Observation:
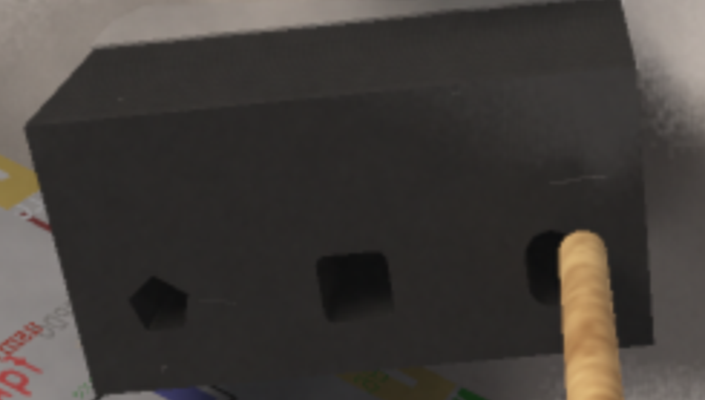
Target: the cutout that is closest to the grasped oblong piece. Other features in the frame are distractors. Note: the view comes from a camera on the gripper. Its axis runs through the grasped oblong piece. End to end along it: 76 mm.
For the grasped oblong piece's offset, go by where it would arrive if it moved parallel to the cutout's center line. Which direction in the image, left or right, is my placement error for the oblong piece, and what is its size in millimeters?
Right, 3.6 mm

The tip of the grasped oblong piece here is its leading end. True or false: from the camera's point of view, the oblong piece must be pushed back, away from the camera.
True

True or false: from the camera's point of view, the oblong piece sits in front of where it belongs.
True
